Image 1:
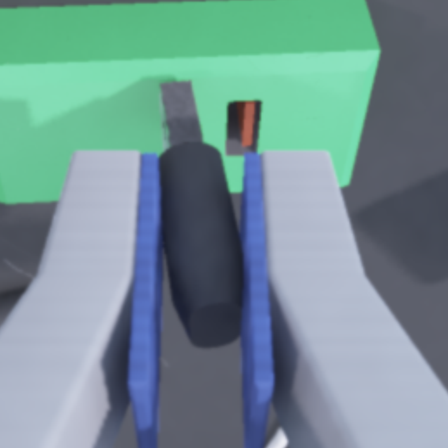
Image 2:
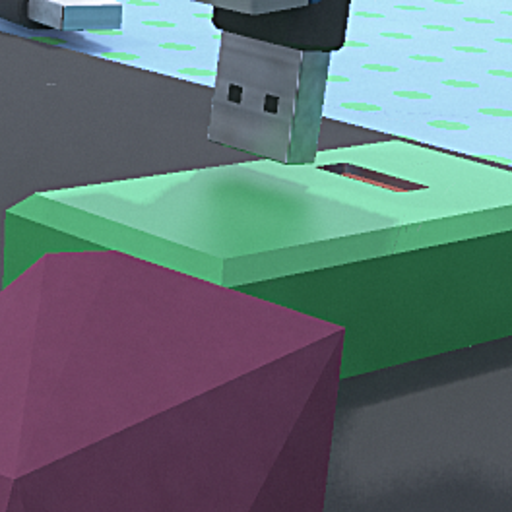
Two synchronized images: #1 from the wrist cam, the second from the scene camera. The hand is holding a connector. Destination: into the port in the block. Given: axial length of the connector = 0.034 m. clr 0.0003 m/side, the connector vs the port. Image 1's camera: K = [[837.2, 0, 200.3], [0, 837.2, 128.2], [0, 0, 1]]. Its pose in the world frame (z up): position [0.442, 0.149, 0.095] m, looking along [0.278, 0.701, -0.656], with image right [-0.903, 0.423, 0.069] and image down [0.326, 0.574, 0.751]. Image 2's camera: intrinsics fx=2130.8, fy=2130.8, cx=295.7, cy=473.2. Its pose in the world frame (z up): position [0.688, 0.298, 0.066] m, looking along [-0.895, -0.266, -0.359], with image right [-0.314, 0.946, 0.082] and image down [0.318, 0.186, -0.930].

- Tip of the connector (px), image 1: (176, 110)
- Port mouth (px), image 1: (242, 129)
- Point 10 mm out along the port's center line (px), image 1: (250, 182)
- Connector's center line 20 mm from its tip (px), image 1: (197, 228)
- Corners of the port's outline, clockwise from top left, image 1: (227, 101), (262, 99), (257, 155), (224, 157)
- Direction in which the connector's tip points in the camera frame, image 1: [-0.15, -0.75, 0.64]
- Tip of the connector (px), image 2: (260, 152)
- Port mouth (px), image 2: (371, 177)
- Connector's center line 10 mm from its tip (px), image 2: (273, 57)
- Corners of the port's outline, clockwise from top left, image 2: (312, 166), (344, 162), (431, 187), (399, 192)
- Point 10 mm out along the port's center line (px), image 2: (380, 84)
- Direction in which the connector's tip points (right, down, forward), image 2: [-0.14, 0.94, 0.30]
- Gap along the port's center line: 2.2 mm
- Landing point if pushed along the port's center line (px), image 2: (258, 172)
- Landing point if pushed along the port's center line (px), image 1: (175, 98)

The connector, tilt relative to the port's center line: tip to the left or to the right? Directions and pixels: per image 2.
Left

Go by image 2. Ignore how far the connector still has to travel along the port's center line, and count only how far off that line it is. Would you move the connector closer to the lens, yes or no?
No

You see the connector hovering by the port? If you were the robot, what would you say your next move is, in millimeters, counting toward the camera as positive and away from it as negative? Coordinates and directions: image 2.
-2.5 mm

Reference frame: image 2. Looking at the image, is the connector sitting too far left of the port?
Yes

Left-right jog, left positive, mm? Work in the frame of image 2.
-12.0 mm

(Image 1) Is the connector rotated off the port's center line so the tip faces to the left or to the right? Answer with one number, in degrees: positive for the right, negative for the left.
-5

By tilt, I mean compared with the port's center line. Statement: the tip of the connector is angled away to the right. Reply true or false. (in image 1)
false

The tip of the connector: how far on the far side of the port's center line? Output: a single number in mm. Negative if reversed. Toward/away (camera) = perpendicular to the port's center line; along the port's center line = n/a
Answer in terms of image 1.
-8.1
